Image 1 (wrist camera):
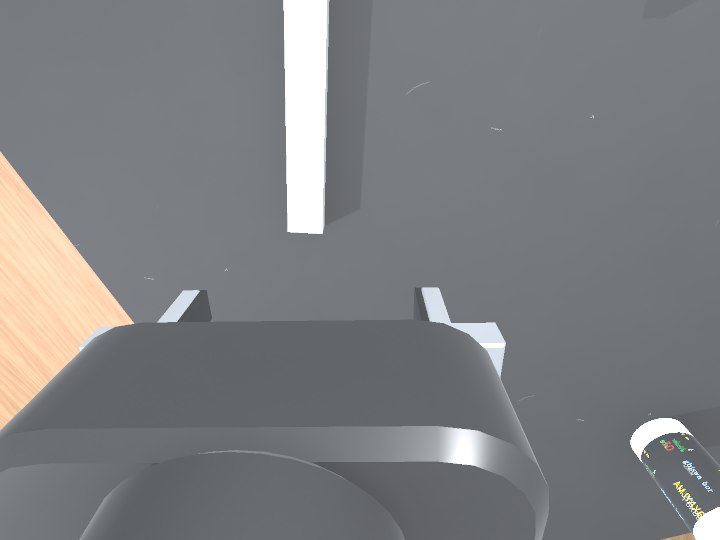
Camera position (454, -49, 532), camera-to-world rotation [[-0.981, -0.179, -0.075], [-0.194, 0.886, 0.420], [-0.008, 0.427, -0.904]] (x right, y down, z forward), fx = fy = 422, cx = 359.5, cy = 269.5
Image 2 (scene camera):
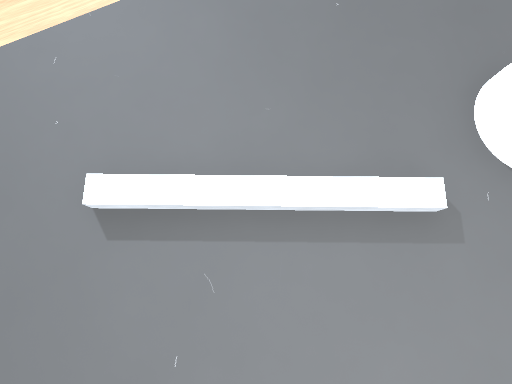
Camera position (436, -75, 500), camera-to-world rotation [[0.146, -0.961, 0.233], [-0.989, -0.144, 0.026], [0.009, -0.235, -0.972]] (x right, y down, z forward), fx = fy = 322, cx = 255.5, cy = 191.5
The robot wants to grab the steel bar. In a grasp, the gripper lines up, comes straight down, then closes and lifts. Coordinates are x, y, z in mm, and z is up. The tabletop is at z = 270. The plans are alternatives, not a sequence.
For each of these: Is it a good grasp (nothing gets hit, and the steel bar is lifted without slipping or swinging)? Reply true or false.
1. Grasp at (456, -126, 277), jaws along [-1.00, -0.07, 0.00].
false
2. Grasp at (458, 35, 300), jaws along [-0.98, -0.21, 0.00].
false
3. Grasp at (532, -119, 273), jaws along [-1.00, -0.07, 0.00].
false
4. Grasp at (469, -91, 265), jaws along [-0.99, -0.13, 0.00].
false
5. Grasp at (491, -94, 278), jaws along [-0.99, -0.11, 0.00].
true
